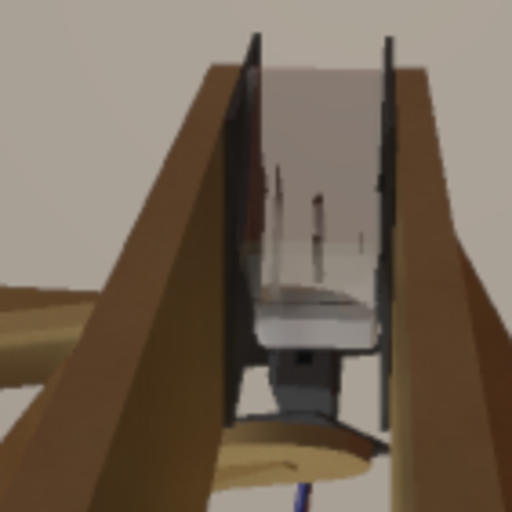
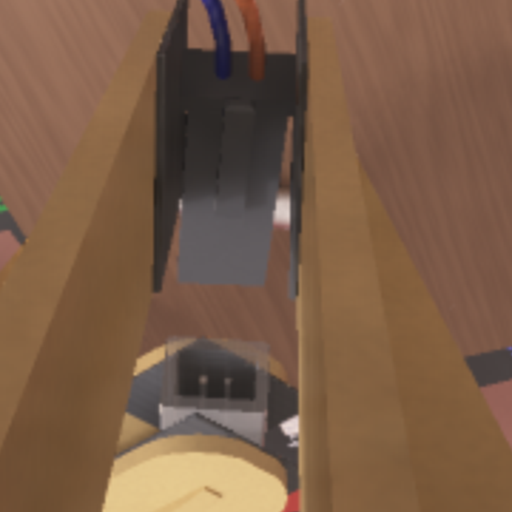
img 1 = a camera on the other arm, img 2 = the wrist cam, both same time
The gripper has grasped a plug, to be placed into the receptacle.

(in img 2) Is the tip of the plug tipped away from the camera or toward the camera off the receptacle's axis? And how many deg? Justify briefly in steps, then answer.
If it were straight, the plug would be seen about 36° from end-on
It's seen about 36° from end-on
Its tail end leans 36 - 36 = 0°
Answer: 0 degrees

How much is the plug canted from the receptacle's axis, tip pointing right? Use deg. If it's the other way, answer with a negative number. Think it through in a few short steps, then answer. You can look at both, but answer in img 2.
Tip at (220, 263)
20 mm back along its center line: (234, 135)
If it were straight, that would be at (225, 134)
The difference has a component of 8.2 px right
At about 10.62 px/mm, that's 8.2 / 10.62 = 0.8 mm
Its tail end leans asin(0.8 / 20) = 2° that way, so its tip points left
Answer: -2

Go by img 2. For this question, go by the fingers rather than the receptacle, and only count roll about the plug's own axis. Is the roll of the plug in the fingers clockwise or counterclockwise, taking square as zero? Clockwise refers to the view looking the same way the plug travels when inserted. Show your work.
Across its tip, its midline runs from (178, 261) to (263, 265)
Square in the fingers, that would run from (178, 259) to (263, 267)
So it's rolled about 3° counterclockwise
Answer: counterclockwise

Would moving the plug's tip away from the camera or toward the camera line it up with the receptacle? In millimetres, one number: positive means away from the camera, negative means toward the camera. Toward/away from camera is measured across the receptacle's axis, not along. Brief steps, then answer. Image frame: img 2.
Img 2: tip at (220, 263), receptacle at (215, 373)
Img 1: tip at (306, 339), receptacle at (320, 265)
Let g be the gap along the axis, d the offset away from img 2's camera, and s the offset to the right in img 2
s ≈ 0.1 mm
In img 2 it looks 10.7 mm out along the axis: 0.51 g + 0.86 d = 10.7
In img 1 it looks -1.9 mm across the axis (right is positive): 0.99 d + 0.14 s = -1.9
Solving: g = 24.2 mm, d = -1.9 mm
Answer: 1.9
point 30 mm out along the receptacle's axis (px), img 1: (327, 356)
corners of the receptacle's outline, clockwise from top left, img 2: (178, 347), (257, 352), (255, 400), (172, 395)
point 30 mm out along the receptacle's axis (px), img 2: (221, 214)
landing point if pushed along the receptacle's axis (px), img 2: (216, 388)
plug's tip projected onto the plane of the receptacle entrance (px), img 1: (296, 262)
